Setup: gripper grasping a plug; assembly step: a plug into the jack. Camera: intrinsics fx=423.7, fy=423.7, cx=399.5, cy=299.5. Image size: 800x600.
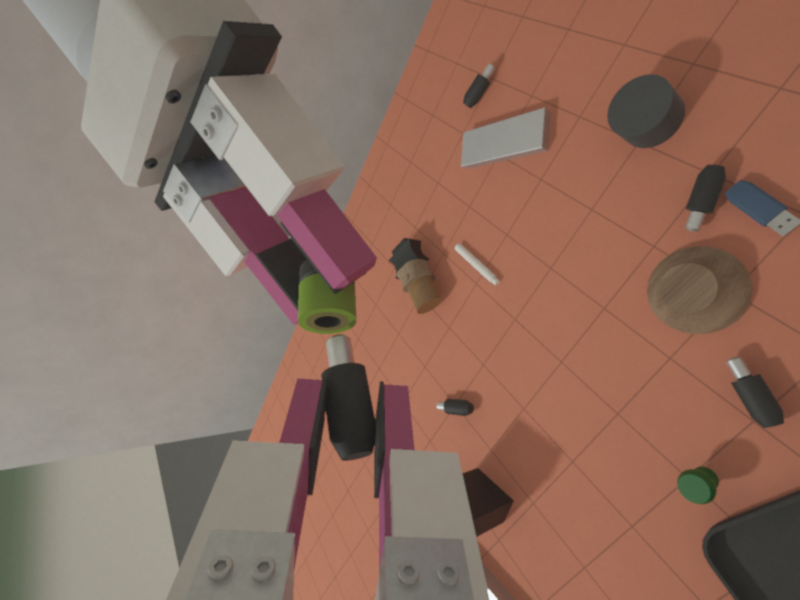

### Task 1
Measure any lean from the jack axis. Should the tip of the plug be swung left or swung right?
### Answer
It should be swung right.
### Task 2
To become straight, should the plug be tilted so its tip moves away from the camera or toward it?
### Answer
It should be tilted so its tip moves toward the camera.
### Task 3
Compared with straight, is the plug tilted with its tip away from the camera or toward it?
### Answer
It's tilted with its tip away from the camera.
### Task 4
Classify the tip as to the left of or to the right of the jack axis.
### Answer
Right
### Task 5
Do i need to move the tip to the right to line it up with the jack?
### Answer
No
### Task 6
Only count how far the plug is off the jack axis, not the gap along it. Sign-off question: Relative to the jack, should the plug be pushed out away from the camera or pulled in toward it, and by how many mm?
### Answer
In toward the camera, 5.9 mm
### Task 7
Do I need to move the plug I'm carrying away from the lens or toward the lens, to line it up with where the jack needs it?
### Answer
I need to move it toward the lens.
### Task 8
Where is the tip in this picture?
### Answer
(338, 338)
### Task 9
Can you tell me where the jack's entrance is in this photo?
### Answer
(327, 321)
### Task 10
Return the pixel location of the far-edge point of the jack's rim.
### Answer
(327, 327)
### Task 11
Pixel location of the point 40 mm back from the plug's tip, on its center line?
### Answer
(354, 443)
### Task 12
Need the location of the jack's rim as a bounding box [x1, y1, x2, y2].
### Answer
[314, 315, 341, 327]
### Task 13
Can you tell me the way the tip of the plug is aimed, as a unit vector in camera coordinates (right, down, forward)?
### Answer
[-0.21, -0.85, 0.49]
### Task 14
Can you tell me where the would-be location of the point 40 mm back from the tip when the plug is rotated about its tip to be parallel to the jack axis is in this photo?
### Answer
(339, 446)
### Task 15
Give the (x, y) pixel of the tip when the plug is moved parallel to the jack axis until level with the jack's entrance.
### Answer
(337, 328)
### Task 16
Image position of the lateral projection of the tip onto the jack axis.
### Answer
(327, 331)
